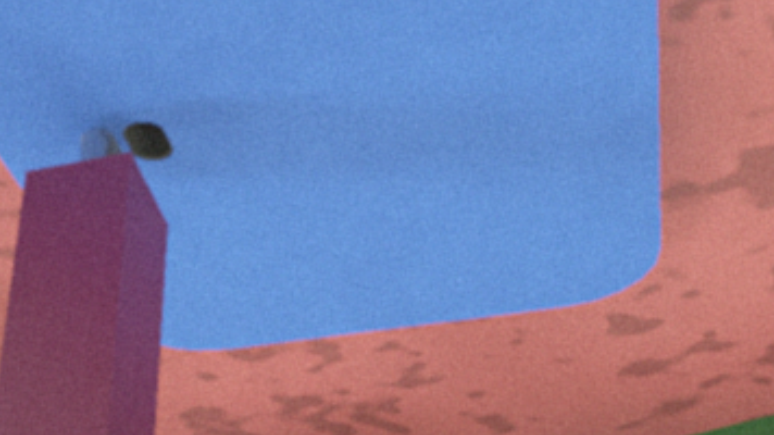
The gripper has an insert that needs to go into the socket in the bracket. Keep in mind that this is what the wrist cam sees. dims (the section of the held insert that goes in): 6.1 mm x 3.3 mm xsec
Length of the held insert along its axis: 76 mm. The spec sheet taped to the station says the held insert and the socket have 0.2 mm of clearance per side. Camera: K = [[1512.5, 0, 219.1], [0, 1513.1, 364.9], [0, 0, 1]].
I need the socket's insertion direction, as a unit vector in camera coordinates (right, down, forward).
[0.00, -0.90, 0.44]
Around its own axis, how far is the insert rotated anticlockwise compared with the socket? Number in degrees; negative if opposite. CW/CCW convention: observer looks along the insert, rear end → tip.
2
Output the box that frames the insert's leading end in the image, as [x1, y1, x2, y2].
[82, 126, 124, 167]
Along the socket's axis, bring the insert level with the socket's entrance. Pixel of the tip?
(103, 138)
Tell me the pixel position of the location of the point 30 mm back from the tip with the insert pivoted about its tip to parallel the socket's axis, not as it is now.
(94, 420)
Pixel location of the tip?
(103, 147)
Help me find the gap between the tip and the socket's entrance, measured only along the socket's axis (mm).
1.1 mm
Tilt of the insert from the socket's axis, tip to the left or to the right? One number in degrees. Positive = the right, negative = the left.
3
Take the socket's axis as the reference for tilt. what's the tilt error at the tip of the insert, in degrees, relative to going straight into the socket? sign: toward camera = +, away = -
-8°
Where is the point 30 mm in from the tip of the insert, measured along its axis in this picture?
(79, 398)
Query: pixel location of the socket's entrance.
(148, 141)
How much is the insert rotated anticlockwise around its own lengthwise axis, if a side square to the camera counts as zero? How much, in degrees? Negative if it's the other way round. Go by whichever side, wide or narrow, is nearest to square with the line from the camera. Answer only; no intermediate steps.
24
